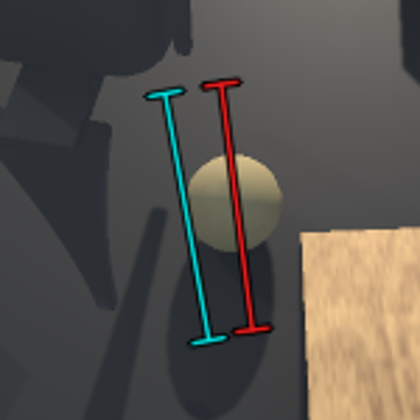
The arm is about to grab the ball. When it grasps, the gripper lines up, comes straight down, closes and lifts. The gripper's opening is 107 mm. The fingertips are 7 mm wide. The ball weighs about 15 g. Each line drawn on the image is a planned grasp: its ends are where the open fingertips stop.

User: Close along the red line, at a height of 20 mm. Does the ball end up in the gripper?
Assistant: Yes
